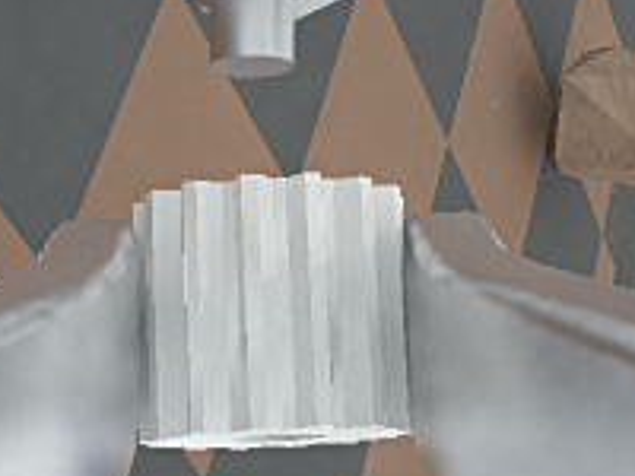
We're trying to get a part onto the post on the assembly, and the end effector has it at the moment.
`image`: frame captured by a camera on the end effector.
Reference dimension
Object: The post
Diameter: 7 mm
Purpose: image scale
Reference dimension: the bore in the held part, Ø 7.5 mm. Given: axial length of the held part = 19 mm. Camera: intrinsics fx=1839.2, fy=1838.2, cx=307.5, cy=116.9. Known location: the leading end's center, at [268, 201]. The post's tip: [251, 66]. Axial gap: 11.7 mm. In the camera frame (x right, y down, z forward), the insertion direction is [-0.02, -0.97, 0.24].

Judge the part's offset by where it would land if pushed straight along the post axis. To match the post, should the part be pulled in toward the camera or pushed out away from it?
Pushed out

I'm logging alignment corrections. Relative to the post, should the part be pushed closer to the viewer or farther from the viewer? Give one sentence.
It should be pushed farther from the viewer.

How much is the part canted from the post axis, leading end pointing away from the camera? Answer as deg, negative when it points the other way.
0.0

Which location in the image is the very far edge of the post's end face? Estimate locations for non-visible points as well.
[252, 77]

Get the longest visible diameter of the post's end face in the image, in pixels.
84

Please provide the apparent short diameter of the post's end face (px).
23

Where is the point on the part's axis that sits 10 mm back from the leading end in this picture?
[273, 325]

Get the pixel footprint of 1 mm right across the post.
12.1

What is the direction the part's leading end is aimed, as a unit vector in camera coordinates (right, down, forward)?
[-0.05, -0.97, 0.24]

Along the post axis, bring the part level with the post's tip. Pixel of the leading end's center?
[265, 60]
